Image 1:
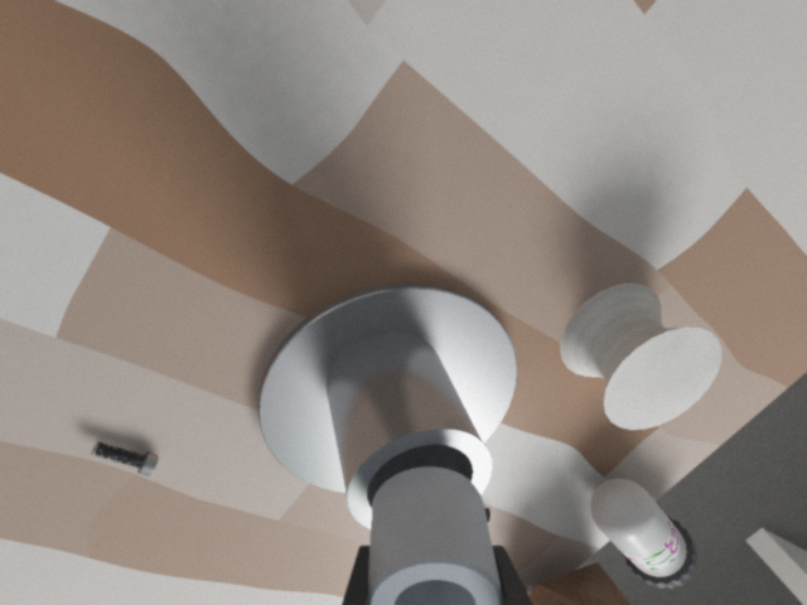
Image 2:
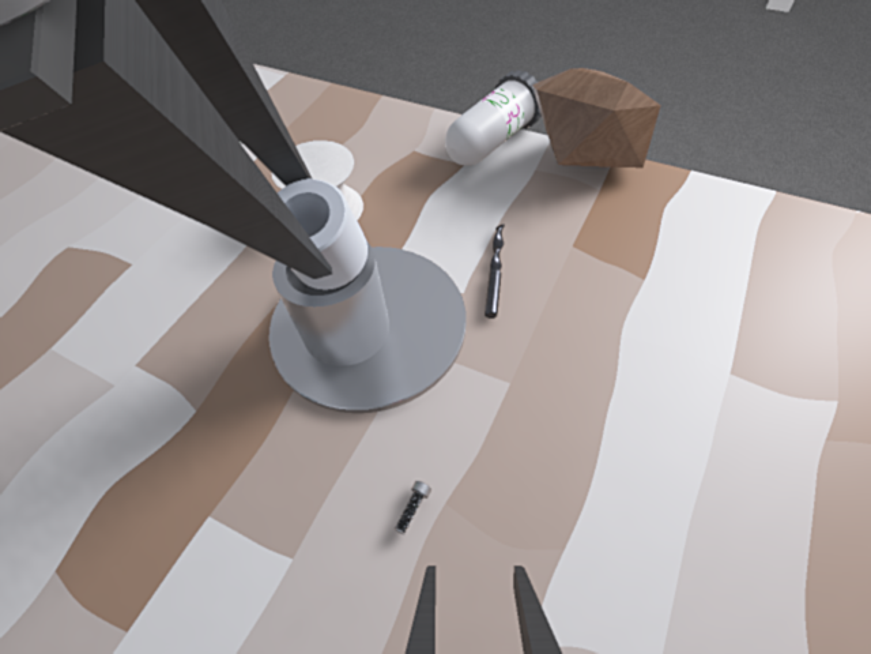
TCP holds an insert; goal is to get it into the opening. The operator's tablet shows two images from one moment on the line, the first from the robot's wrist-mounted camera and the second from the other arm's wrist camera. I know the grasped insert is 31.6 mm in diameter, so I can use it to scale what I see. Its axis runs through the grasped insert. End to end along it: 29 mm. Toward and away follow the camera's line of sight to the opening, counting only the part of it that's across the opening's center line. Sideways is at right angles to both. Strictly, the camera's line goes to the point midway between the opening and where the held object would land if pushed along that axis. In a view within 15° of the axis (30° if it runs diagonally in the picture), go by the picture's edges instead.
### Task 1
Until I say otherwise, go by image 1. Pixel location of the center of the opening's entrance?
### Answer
(421, 485)

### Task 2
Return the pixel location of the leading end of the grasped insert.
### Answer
(427, 510)

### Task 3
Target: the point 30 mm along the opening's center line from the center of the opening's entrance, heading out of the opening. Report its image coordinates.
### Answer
(456, 584)

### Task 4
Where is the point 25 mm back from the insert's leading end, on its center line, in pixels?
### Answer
(433, 592)

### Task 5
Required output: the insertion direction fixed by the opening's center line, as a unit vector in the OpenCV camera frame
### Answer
[-0.23, -0.50, 0.83]

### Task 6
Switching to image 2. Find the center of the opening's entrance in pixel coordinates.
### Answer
(323, 265)

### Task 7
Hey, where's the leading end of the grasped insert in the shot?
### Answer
(329, 253)

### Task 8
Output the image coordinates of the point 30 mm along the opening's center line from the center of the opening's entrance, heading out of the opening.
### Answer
(304, 211)

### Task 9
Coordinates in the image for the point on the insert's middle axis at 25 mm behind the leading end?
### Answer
(307, 221)

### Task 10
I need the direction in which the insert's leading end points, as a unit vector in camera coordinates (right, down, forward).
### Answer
[0.11, 0.33, 0.94]

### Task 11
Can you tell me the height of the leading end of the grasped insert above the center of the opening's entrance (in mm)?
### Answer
5.8 mm

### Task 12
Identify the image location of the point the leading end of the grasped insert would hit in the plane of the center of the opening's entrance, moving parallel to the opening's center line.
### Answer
(332, 263)

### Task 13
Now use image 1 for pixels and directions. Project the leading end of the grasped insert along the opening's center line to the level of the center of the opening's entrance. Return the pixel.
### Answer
(421, 493)

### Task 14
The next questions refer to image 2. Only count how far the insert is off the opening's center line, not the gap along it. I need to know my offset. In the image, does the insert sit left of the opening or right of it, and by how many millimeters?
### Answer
Right of it, 3.8 mm

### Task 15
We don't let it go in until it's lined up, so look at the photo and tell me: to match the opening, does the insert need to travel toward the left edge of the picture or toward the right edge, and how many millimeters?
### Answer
Toward the left edge, 3.8 mm

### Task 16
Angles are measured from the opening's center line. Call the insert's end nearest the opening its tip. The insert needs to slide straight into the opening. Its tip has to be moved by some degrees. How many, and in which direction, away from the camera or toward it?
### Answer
12 degrees, toward the camera.

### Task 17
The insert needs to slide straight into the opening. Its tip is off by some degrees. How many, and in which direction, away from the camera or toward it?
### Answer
12 degrees, away from the camera.

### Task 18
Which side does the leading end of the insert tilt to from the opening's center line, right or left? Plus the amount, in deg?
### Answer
Right, 9 degrees

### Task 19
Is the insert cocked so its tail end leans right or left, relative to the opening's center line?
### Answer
Left

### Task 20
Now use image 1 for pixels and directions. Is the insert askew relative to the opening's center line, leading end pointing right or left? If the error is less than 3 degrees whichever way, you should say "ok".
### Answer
Right

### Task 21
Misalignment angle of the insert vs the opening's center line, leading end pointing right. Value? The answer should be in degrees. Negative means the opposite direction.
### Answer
+11
